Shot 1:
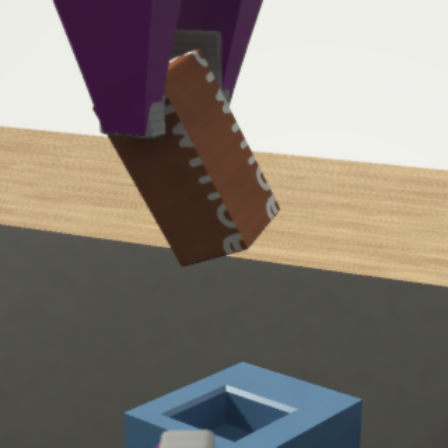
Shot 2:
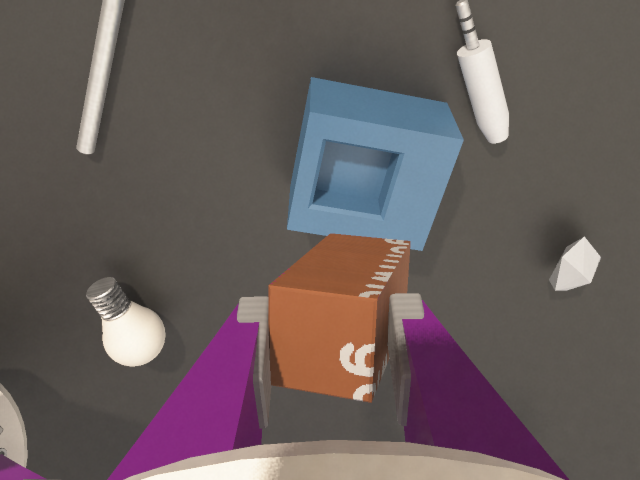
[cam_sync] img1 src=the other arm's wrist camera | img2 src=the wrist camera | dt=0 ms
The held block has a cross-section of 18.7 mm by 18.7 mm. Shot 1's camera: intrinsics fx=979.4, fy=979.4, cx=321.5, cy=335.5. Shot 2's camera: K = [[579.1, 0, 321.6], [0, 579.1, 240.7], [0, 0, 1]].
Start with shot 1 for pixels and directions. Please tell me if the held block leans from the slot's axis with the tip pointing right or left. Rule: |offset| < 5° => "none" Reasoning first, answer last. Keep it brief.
Tip at [232, 238]
30 mm back along its center line: [169, 120]
If it were straight, that would be at [232, 105]
The difference has a component of 62.9 px left
At about 4.65 px/mm, that's 62.9 / 4.65 = 13.5 mm
Its rear end leans asin(13.5 / 30) = 27° that way, so its tip points right
So: Right
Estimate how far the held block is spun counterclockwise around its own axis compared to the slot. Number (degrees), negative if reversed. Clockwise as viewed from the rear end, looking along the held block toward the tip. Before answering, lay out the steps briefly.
Across its tip, its midline runs from [202, 247] to [263, 230]
Matched to the slot, that would run from [206, 243] to [259, 234]
So it's rolled about 13° counterclockwise
So: 13
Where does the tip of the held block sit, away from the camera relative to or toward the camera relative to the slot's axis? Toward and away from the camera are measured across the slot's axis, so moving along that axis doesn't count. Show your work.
Shot 1: tip at [232, 238], slot at [229, 411]
Shot 2: tip at [368, 275], slot at [354, 181]
Let g be the gap along the axis, d the offset away from shot 1's camera, and s the offset to the right in shot 1
s ≈ 0.6 mm
In shot 1 it looks 39.3 mm out along the axis: 0.91 g + 0.42 d = 39.3
In shot 2 it looks 1.0 mm across the axis (right is positive): 0.92 d + 0.4 s = 1.0
Solving: g = 42.8 mm, d = 0.8 mm
So: Away
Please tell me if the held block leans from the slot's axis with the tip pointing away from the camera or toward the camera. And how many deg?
4° away
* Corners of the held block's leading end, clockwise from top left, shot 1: [218, 229], [278, 211], [247, 249], [184, 266]
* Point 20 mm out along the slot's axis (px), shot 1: [229, 334]
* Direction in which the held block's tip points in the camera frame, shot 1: [0.42, 0.81, 0.41]
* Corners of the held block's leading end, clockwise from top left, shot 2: [332, 234], [408, 242], [403, 315], [330, 306]
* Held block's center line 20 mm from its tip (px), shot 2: [347, 304]
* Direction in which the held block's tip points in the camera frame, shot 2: [0.28, -0.24, 0.93]
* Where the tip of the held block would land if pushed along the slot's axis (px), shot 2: [358, 182]
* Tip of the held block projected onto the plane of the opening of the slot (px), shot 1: [232, 410]
